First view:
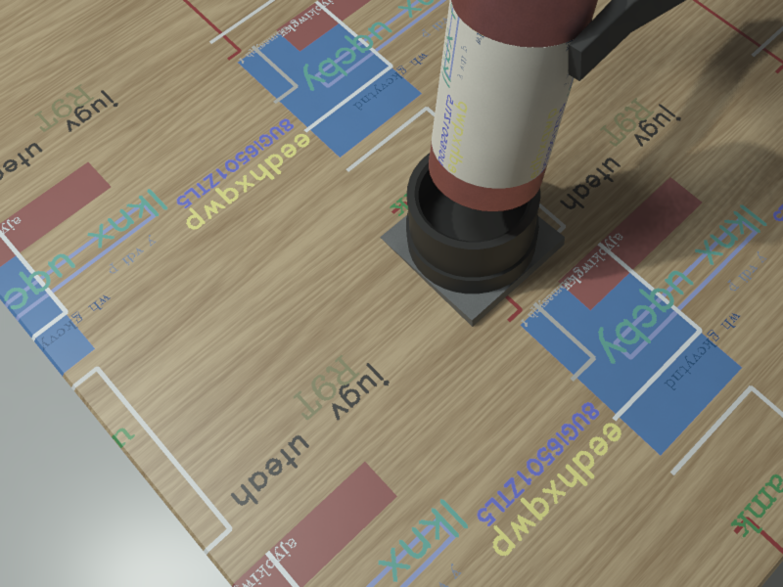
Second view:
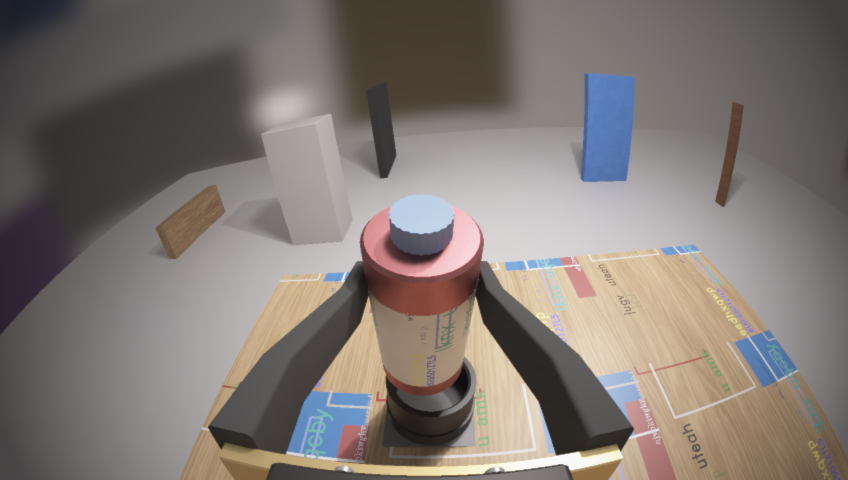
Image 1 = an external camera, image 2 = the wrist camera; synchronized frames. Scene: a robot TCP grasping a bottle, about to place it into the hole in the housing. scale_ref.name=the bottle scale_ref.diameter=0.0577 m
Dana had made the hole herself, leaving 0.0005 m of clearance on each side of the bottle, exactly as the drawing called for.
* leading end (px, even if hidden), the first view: [485, 170]
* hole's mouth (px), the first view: [473, 191]
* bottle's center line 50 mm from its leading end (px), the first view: [502, 92]
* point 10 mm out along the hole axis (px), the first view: [473, 180]
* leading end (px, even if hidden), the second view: [422, 360]
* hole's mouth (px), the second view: [431, 378]
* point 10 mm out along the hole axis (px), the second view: [431, 370]
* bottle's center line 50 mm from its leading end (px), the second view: [422, 322]
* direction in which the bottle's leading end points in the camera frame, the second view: [0.00, 0.75, 0.66]
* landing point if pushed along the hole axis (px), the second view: [422, 379]
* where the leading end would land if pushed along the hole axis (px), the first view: [483, 197]

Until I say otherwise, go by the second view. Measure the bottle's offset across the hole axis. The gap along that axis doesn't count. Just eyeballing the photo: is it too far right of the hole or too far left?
It's too far left.

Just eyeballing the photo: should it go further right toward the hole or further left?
It should go further right.

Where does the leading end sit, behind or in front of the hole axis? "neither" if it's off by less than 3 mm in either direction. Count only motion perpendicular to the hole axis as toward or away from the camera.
neither

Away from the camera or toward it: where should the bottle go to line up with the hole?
Away from it

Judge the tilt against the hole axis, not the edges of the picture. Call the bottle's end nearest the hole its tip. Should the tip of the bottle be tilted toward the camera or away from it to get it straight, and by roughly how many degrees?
Toward the camera, 10°

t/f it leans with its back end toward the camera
true

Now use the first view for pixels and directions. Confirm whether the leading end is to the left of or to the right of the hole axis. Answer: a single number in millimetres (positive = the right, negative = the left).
+6

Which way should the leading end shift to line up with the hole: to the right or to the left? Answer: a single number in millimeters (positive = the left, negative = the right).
+6

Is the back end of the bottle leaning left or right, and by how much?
Right, 6°

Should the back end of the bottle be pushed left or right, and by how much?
Left, 6°
